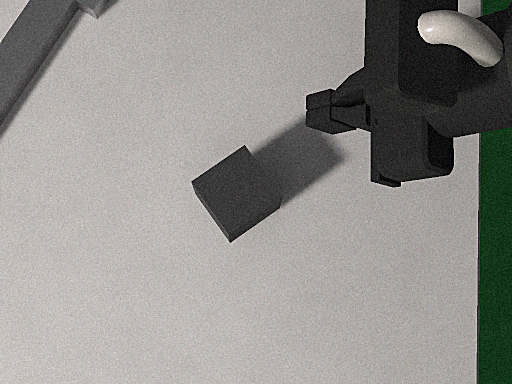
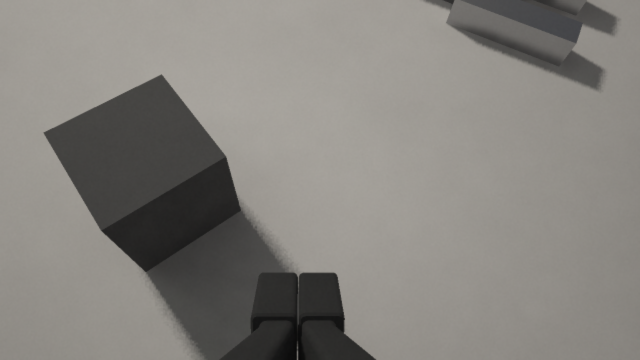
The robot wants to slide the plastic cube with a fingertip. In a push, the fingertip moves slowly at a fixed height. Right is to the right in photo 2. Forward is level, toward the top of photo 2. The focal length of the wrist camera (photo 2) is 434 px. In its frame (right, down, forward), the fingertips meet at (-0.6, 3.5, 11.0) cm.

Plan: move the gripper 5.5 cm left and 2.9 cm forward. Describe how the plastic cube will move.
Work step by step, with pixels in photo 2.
The push goes from (297, 317) to (104, 208).
In photo 2, it goes mostly left.
The center of mass is at (153, 176). Projected to the push's height, it's at (140, 153).
The push's line passes below the center of mass.
Pushing left, below the center of mass, turns it clockwise.
Answer: It slides, and turns clockwise by about 35° (seen from above).

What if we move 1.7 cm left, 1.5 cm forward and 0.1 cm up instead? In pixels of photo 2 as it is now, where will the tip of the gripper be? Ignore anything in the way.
(236, 256)
